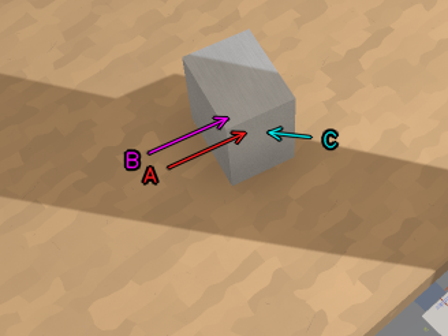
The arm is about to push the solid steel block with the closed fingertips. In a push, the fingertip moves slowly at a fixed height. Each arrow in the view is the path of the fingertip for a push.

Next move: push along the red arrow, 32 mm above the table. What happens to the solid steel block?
It slides, and turns counterclockwise by about 20° (seen from above).
